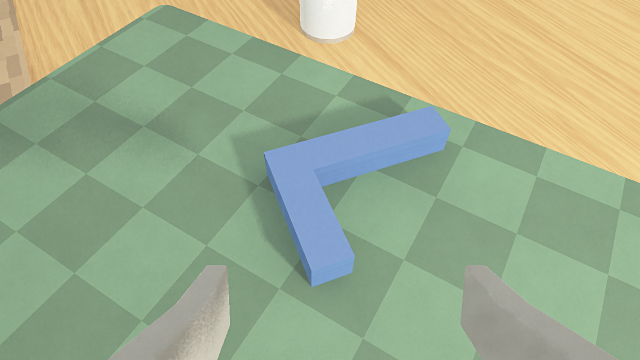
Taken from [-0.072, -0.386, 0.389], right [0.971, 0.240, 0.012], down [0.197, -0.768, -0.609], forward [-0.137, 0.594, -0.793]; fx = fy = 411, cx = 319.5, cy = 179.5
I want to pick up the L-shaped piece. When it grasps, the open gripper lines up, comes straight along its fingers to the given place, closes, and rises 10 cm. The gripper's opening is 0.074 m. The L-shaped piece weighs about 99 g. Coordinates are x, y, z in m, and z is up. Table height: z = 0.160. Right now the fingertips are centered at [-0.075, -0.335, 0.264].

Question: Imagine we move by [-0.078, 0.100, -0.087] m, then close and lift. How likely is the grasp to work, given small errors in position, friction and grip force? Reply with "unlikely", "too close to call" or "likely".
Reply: unlikely

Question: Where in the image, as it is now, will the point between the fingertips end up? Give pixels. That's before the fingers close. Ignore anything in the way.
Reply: [251, 177]
